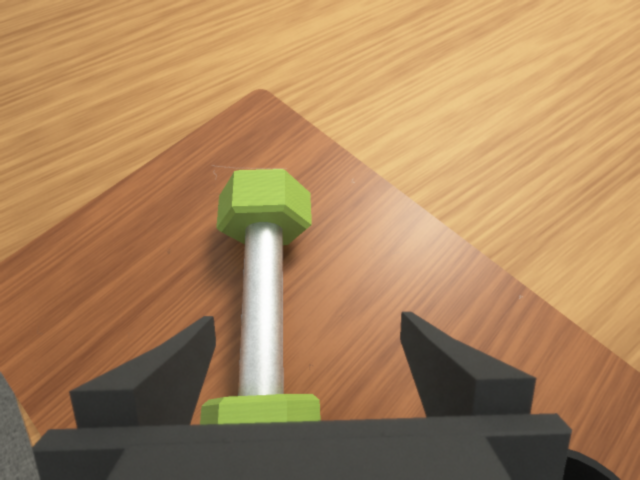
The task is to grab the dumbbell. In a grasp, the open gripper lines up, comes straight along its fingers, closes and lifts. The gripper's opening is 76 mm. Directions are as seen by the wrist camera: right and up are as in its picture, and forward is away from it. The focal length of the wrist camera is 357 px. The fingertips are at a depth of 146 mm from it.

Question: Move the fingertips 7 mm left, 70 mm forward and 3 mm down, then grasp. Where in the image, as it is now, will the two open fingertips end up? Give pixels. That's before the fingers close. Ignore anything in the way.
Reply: [238, 305] and [363, 302]

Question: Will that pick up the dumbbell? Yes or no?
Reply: Yes
